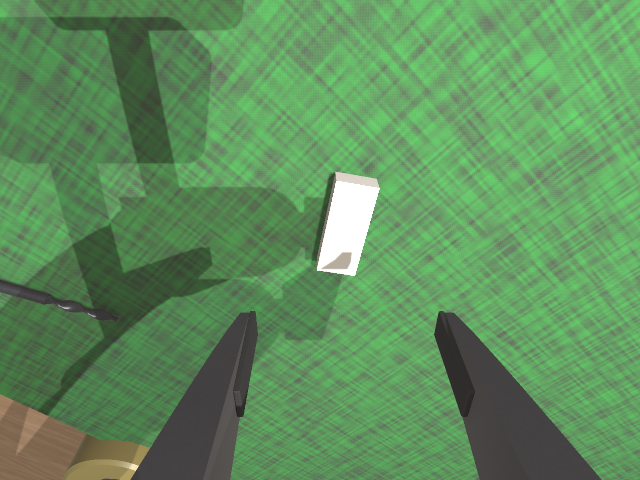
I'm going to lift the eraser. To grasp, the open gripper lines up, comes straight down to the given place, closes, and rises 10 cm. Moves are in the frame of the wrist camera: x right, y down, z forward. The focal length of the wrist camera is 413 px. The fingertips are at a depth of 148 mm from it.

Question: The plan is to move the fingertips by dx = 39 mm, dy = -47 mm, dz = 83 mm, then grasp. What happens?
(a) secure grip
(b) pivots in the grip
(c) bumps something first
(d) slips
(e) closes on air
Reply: c

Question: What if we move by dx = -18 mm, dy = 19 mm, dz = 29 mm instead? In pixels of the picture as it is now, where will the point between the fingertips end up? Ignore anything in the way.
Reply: [301, 353]

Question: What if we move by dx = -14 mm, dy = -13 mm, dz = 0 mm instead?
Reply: [306, 285]
